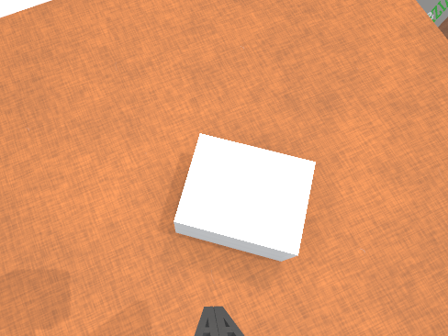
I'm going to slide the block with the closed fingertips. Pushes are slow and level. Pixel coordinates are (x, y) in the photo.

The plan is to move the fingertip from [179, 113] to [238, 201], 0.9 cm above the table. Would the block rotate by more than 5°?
Yes.
